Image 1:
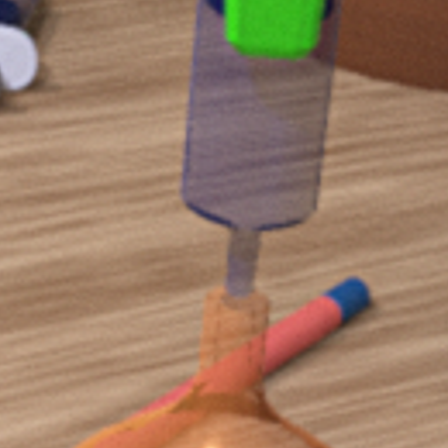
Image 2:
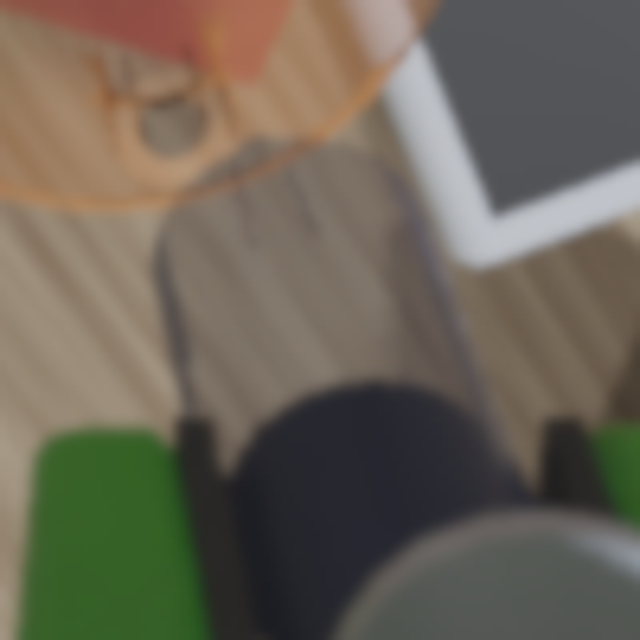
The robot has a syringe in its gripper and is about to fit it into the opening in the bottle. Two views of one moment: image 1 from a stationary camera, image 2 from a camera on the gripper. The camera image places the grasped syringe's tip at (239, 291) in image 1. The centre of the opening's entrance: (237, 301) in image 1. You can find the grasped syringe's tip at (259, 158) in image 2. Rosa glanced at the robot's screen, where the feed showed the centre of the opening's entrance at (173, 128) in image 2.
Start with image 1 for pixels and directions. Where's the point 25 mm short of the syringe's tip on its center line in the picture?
(260, 87)

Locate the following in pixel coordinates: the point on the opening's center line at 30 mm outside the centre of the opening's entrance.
(262, 60)

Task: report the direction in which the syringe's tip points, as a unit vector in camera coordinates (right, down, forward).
[-0.06, 0.89, 0.46]

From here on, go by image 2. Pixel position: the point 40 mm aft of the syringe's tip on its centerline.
(381, 562)

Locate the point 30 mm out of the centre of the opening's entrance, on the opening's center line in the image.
(240, 405)

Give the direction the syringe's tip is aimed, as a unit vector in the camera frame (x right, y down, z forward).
[-0.02, -0.47, 0.88]

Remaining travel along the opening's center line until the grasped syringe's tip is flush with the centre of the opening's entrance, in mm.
3.8 mm

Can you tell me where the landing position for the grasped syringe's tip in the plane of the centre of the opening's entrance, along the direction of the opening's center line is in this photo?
(250, 127)

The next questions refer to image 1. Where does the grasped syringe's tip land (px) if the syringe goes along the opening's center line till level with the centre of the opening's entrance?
(236, 320)

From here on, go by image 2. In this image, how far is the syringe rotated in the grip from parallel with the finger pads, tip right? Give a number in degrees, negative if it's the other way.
-1

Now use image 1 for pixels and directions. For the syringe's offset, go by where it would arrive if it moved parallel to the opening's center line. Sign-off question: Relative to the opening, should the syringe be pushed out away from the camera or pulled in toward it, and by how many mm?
Out away from the camera, 4.4 mm

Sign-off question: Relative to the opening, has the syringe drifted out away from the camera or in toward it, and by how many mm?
In toward the camera, 4.4 mm
